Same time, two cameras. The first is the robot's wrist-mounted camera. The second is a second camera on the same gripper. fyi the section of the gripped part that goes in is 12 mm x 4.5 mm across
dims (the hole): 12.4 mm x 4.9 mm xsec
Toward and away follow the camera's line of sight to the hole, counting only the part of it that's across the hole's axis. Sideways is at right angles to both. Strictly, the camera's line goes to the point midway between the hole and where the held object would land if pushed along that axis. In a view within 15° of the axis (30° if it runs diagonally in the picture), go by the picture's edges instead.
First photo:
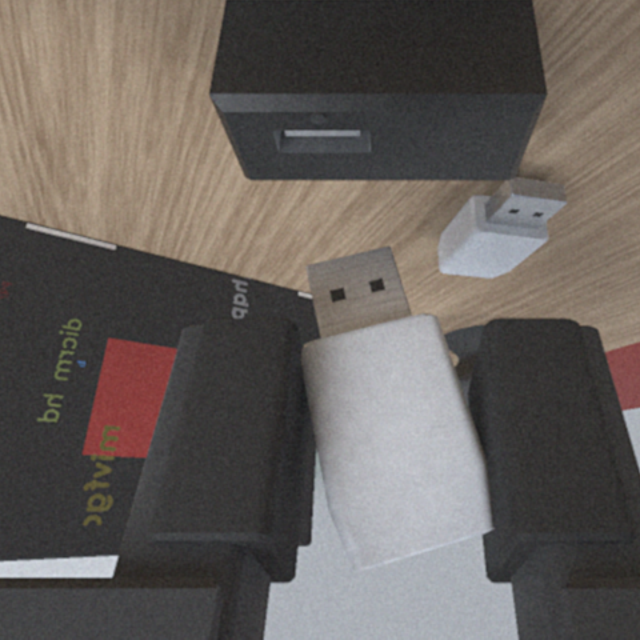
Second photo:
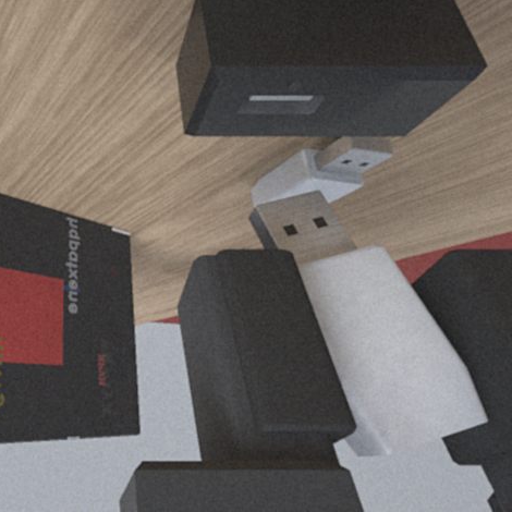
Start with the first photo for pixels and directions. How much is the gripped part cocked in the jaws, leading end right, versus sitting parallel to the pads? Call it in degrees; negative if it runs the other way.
-15
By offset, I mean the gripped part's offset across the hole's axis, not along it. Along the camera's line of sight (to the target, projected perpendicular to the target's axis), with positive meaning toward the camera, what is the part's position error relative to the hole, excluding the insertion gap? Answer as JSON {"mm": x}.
{"mm": -12}
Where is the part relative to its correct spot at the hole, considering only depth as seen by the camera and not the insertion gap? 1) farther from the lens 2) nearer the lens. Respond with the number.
1
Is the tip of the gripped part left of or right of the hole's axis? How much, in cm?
0.4 cm right
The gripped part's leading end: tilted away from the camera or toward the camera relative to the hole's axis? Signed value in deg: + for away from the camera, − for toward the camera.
8
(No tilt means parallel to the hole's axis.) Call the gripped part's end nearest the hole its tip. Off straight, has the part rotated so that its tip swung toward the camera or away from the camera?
Away from the camera
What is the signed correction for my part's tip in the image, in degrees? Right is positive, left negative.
14°
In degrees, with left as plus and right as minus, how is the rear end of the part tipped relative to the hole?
-14°
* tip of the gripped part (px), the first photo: (349, 262)
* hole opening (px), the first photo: (322, 142)
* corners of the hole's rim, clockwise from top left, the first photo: (272, 130), (369, 130), (370, 152), (278, 152)
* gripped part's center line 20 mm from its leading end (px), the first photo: (385, 400)
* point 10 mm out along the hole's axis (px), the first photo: (318, 209)
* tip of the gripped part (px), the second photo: (282, 203)
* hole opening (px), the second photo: (280, 105)
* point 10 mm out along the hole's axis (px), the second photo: (293, 160)
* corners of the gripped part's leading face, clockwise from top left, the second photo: (255, 204), (320, 188), (308, 201), (246, 217)
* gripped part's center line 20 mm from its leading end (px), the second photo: (348, 316)
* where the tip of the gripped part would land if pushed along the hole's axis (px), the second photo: (270, 144)
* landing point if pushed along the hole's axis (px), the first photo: (351, 189)
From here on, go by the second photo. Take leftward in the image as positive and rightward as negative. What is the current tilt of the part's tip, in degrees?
16°
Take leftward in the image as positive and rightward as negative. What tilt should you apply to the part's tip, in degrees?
-16°
